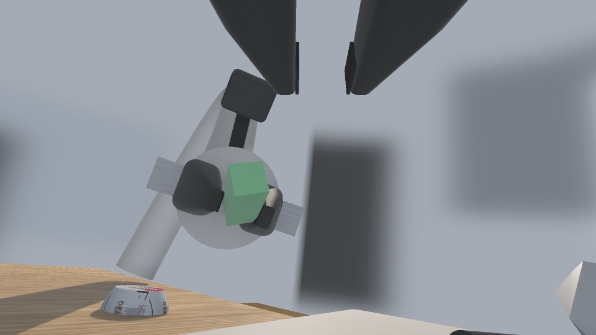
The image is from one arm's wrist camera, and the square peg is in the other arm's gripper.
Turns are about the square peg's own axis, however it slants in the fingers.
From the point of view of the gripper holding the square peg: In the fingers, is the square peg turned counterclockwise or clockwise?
Clockwise
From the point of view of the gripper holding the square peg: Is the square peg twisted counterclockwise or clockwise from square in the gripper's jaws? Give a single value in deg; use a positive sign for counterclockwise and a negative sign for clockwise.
-26
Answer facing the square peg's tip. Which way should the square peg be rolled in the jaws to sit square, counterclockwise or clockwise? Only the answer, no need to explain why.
Clockwise
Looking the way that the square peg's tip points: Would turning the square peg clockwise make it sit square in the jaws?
No
